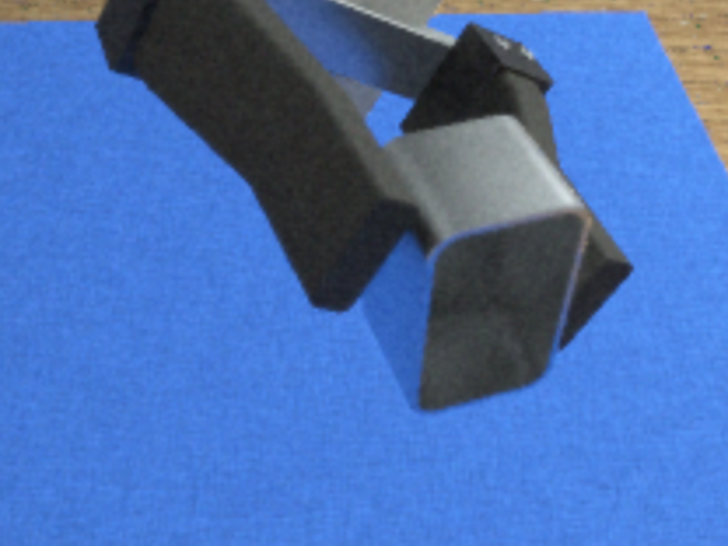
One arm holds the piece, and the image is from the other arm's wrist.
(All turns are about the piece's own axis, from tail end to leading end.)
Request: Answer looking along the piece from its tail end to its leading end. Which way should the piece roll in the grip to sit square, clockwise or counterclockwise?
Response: counterclockwise

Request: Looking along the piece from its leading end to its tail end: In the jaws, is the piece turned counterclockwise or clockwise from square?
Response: counterclockwise

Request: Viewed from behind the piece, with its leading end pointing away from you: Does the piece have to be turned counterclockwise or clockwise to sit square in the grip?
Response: counterclockwise

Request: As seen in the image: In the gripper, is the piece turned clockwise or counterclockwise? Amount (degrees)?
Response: counterclockwise, 31 deg
